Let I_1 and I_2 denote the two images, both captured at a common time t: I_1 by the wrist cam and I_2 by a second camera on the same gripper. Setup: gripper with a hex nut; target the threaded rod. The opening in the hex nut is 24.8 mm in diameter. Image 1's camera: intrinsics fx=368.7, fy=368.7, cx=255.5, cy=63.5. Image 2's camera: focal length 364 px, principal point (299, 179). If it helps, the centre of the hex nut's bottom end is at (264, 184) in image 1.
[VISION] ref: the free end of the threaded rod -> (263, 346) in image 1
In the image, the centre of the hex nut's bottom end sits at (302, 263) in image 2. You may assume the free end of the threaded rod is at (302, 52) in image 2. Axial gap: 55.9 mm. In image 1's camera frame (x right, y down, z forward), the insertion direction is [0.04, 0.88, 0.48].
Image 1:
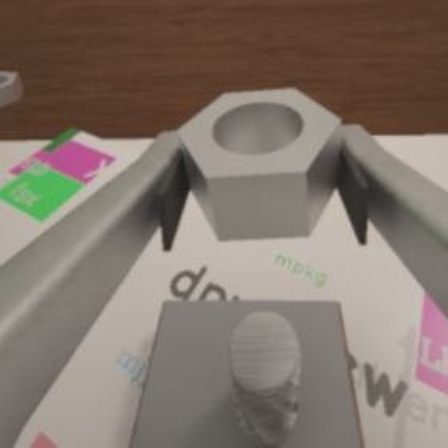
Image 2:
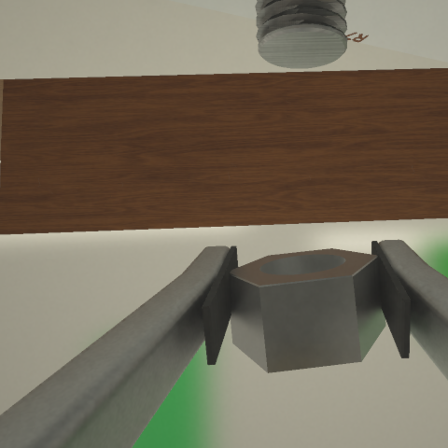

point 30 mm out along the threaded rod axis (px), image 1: (261, 292)
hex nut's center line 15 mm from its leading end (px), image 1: (259, 142)
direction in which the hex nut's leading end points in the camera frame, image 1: [0.10, 0.91, 0.41]
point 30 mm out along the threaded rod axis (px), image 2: (307, 167)
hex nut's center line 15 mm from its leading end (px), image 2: (308, 315)
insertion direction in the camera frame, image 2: [-0.04, -1.00, 0.09]
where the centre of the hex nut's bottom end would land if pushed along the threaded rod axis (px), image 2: (295, 75)
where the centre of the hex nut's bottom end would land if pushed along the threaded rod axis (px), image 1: (268, 295)

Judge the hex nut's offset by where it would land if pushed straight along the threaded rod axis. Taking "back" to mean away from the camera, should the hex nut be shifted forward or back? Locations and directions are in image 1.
forward

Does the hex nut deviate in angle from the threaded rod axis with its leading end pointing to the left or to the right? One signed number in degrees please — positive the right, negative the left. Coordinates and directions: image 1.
4

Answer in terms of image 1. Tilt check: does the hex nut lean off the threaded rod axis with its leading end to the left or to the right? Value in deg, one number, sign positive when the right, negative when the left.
4

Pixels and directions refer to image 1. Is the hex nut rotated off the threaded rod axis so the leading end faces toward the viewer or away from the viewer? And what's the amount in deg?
toward, 4 degrees

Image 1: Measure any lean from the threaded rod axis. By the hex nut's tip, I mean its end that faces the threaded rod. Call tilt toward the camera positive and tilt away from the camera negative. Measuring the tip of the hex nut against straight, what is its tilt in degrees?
+4°
